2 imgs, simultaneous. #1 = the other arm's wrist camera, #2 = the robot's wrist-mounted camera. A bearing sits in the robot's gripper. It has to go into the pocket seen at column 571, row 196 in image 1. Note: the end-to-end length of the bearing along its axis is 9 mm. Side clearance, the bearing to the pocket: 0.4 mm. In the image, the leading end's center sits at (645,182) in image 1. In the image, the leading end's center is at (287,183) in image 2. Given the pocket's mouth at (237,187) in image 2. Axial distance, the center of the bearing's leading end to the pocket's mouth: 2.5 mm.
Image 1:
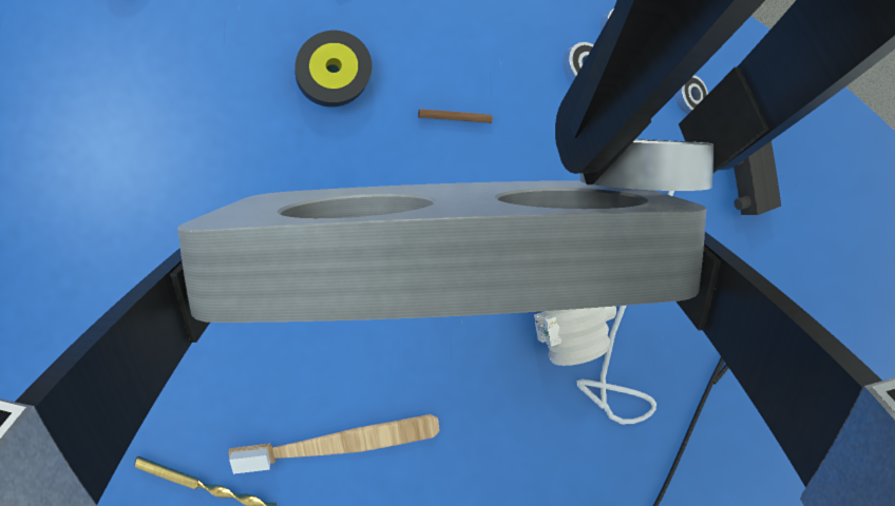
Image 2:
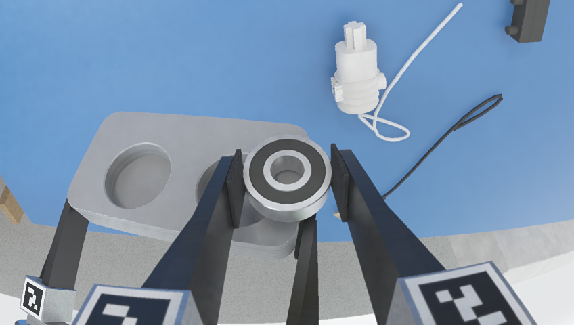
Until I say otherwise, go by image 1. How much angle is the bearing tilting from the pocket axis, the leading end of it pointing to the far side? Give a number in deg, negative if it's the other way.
0.0
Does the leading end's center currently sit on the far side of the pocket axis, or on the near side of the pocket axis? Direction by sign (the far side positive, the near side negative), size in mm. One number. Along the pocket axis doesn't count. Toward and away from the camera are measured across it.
9.1
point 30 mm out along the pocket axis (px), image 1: (569,45)
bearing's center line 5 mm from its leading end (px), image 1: (646,158)
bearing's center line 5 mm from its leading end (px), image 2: (287,175)
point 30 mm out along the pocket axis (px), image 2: (220,134)
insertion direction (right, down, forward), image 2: [0.02, 0.55, 0.84]
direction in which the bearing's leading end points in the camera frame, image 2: [0.02, 0.55, 0.84]
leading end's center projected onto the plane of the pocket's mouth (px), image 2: (287,186)
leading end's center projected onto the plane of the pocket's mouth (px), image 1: (645,194)
